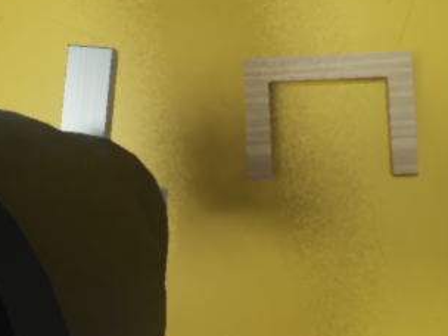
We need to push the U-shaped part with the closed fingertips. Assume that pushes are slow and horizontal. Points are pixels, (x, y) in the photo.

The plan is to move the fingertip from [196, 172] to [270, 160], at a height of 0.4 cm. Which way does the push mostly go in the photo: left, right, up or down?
right

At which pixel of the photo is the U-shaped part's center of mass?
[328, 100]

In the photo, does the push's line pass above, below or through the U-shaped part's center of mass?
Below it

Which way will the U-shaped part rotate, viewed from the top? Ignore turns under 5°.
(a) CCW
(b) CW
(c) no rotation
a
